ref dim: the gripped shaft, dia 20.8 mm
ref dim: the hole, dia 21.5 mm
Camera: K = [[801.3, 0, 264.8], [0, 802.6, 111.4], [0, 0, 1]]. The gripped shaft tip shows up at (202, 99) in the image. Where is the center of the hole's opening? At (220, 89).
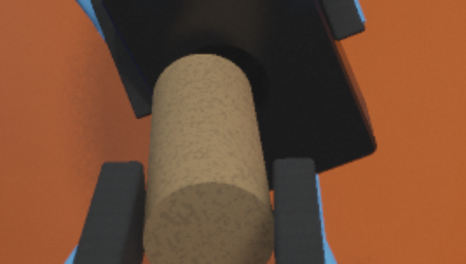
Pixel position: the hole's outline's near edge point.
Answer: (226, 44)

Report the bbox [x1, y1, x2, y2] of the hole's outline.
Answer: [171, 44, 269, 133]

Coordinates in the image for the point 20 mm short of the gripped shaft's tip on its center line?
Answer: (205, 146)

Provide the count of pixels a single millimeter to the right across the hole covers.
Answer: 4.6

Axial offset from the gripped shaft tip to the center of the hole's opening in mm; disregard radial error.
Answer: 6.9 mm

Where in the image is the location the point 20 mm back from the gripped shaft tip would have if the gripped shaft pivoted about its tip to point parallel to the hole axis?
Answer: (196, 147)

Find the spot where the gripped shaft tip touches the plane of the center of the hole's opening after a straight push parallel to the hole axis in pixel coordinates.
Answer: (204, 85)

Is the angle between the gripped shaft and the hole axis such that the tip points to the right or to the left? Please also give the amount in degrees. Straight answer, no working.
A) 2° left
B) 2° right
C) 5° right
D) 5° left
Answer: D

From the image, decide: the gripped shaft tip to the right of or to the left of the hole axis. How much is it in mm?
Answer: 3.5 mm left

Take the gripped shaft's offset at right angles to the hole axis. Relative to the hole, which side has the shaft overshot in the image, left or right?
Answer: Left
